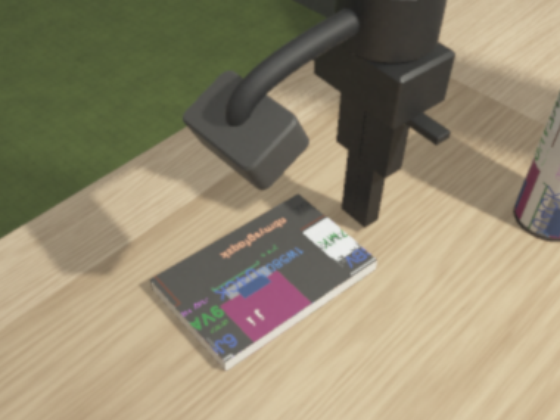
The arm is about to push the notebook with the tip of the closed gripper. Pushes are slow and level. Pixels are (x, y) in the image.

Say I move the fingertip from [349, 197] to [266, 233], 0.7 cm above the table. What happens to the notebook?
It slides, and turns counterclockwise by about 10° (seen from above).
